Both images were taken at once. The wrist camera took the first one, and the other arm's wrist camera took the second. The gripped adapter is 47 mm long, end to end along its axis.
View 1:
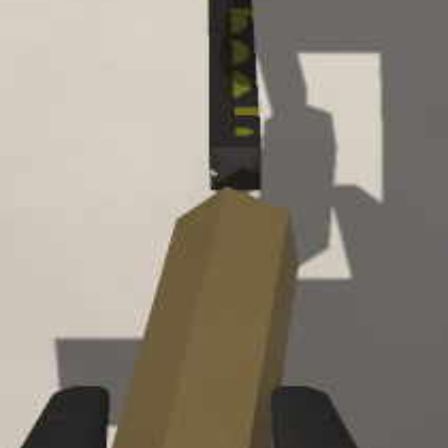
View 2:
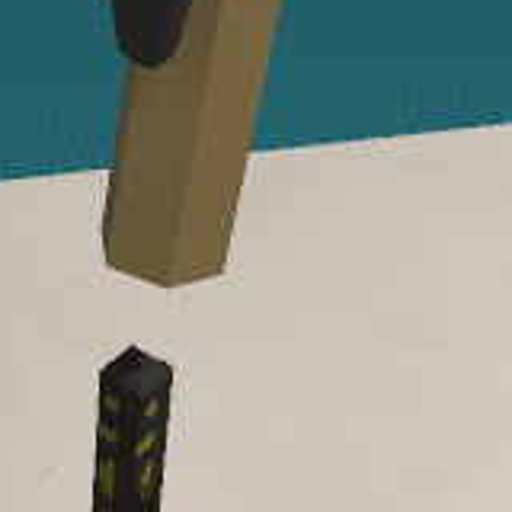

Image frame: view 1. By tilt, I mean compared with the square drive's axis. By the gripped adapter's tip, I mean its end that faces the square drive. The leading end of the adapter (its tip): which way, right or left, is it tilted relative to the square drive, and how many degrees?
Right, 8°
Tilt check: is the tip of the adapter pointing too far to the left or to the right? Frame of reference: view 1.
right
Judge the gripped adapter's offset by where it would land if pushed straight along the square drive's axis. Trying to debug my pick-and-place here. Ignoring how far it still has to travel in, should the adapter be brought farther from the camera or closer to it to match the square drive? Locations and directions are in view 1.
Farther
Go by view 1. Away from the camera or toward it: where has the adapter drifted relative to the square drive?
Toward it
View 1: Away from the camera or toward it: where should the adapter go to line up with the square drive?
Away from it
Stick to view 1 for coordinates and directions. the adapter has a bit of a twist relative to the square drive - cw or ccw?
ccw
